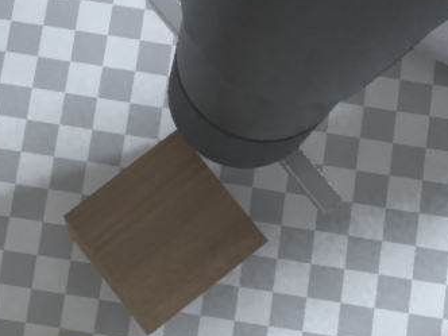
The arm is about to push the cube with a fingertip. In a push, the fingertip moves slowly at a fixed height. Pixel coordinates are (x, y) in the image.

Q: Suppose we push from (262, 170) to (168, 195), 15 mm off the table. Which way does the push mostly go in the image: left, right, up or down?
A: left

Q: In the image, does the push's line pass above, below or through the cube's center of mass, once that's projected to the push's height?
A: Above it

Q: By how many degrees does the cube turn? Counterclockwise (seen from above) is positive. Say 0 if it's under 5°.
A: 13
